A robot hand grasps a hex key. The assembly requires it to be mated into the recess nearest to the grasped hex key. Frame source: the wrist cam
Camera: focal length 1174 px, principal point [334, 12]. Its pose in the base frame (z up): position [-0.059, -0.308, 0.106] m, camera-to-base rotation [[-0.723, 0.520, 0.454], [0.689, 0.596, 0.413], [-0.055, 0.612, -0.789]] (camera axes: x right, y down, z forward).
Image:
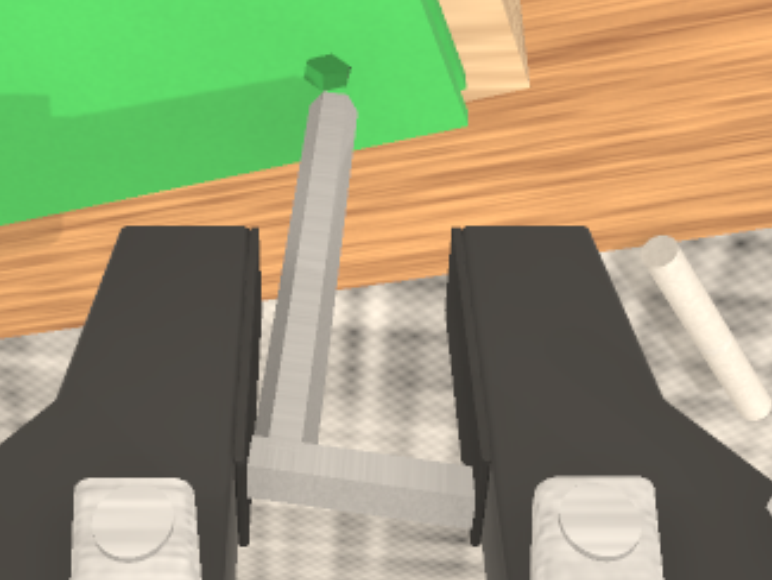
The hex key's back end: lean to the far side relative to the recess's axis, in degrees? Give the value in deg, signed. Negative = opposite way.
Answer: -1
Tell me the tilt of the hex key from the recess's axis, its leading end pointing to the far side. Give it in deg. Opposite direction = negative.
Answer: 1
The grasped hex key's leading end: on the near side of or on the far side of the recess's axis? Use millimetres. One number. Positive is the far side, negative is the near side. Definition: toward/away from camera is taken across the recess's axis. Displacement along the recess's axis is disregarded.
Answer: 2
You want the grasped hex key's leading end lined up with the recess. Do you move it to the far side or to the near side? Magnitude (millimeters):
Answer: near side, 2 mm
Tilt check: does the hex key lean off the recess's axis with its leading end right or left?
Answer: right
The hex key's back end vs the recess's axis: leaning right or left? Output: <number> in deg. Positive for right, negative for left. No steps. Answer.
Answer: -2
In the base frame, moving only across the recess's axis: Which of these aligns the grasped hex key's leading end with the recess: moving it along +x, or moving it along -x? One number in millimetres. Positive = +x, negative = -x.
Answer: -1
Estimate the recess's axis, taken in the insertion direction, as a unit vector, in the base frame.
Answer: [0.00, 0.00, -1.00]
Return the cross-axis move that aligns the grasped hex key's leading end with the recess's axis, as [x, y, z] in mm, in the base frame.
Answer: [-0.5, -1.7, 0.0]
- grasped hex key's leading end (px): [334, 106]
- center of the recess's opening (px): [327, 72]
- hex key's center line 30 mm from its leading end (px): [293, 389]
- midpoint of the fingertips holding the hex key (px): [354, 269]
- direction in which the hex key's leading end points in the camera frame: [0.10, -0.60, 0.79]
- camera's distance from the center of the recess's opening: 10.8 cm
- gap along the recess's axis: 3 mm
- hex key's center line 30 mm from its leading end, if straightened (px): [310, 393]
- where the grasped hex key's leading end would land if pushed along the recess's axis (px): [335, 86]
